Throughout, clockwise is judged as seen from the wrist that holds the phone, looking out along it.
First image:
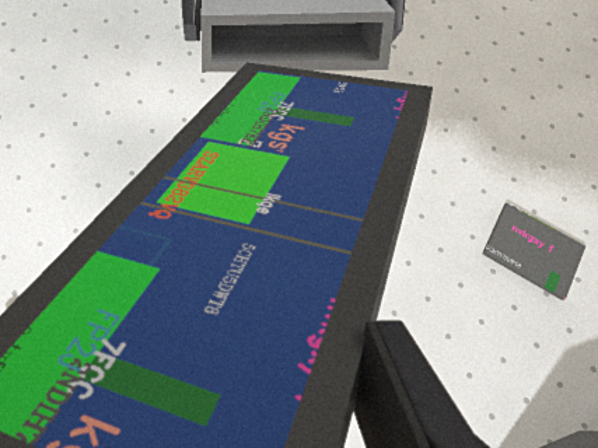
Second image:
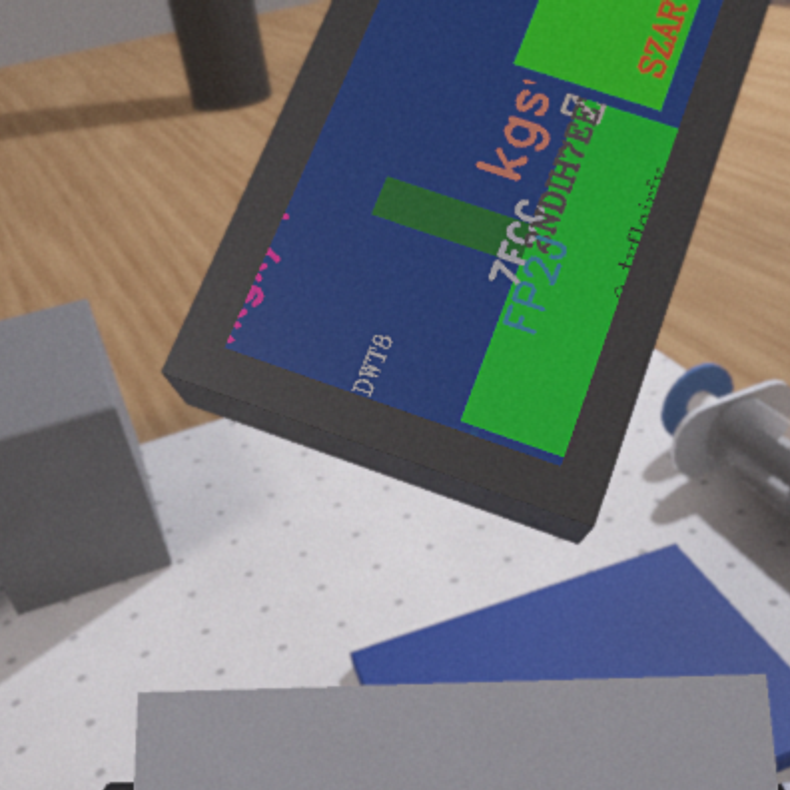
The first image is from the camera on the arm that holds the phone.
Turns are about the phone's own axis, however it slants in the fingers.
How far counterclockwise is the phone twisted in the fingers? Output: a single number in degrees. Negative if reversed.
2.7
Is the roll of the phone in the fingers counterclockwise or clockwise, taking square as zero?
Counterclockwise
